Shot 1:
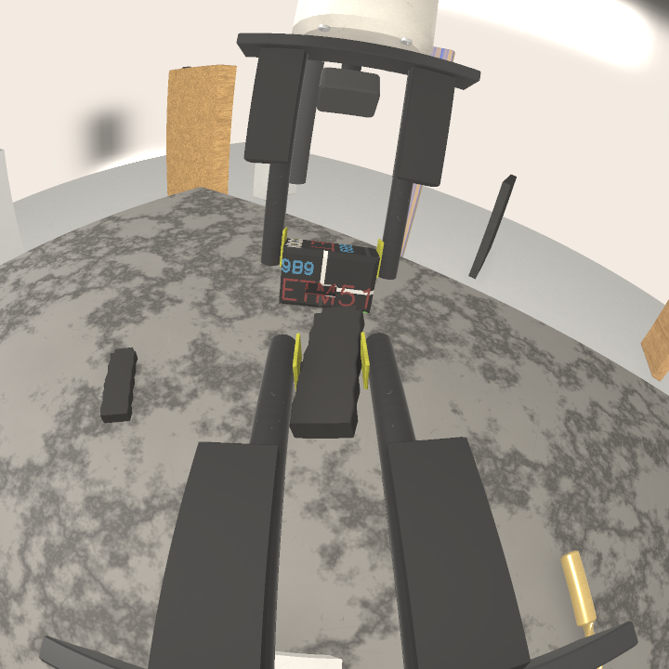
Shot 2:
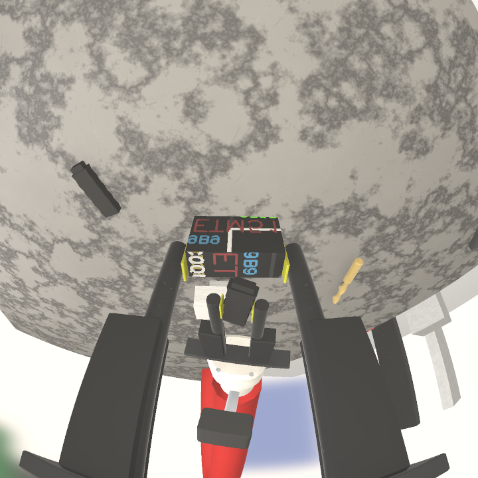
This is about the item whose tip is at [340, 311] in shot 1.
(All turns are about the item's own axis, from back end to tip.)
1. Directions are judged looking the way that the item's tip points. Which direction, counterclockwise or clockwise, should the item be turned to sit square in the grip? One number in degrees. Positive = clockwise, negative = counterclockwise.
10
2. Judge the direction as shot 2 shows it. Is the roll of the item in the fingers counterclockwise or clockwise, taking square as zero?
Clockwise
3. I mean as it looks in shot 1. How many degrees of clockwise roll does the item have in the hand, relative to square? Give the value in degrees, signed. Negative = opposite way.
-10
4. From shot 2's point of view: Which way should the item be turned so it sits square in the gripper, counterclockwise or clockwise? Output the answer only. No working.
Counterclockwise
